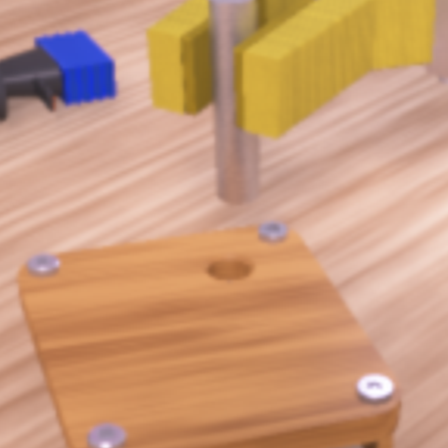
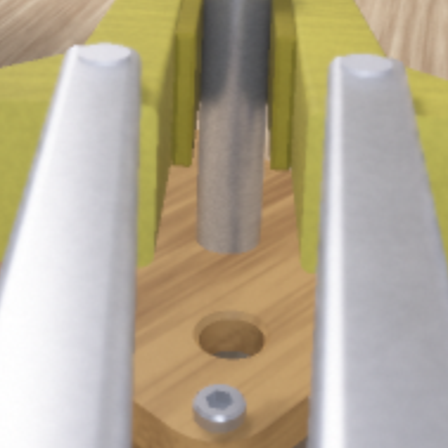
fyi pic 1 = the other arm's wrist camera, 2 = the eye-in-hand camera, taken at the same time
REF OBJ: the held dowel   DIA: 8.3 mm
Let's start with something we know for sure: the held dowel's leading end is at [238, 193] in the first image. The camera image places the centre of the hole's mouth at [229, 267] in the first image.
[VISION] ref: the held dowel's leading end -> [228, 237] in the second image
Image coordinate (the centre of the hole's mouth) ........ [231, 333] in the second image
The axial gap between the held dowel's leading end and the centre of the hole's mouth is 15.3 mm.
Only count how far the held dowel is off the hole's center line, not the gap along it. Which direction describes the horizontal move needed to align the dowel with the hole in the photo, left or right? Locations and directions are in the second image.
Right

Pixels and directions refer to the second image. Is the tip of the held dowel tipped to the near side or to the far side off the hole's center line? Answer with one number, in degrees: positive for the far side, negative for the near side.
-3

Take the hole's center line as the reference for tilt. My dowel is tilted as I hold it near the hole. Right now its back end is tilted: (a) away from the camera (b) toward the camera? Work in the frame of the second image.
a

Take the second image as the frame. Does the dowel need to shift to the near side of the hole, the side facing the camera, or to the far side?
far
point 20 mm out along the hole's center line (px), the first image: [228, 174]
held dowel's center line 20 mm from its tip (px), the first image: [235, 95]
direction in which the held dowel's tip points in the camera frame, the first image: [0.00, 0.76, 0.65]
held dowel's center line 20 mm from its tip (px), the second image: [234, 87]
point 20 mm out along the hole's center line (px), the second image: [236, 195]
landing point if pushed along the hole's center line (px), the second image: [224, 343]
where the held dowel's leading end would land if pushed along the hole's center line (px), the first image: [238, 263]
